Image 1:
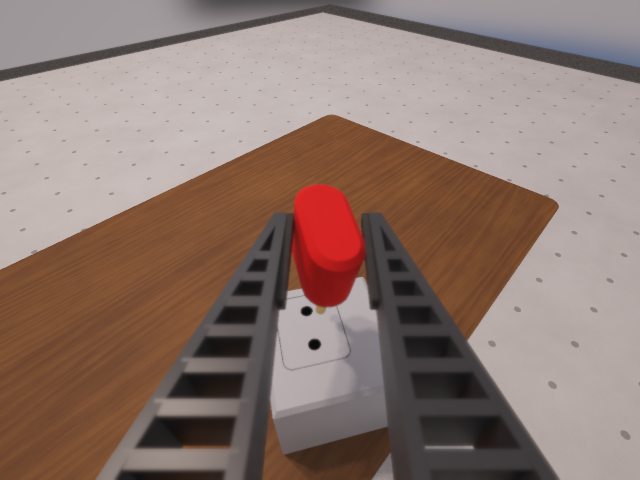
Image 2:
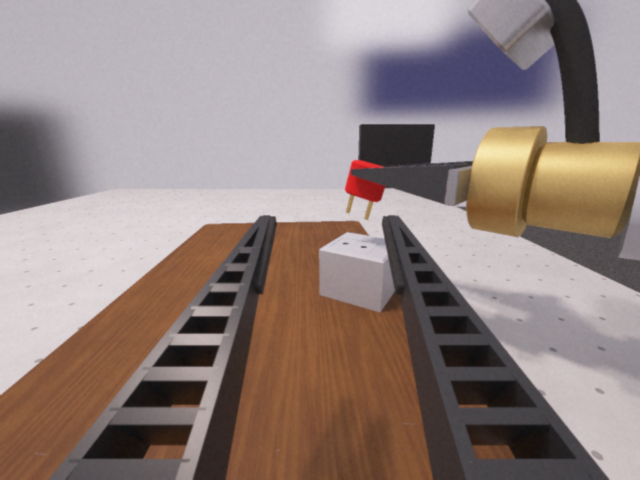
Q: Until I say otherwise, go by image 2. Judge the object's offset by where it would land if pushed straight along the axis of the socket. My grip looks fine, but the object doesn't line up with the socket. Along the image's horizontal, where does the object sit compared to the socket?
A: To the right of it.
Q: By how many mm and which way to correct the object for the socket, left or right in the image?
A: 1 mm left
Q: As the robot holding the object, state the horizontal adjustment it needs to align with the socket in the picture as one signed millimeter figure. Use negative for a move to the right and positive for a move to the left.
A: +1 mm
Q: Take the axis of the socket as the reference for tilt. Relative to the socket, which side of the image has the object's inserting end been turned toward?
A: Left
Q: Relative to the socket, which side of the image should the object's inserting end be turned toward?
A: Right
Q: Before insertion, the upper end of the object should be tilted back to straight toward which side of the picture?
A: Left
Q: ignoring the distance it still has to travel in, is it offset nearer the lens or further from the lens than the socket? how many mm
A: further from the lens, 3 mm
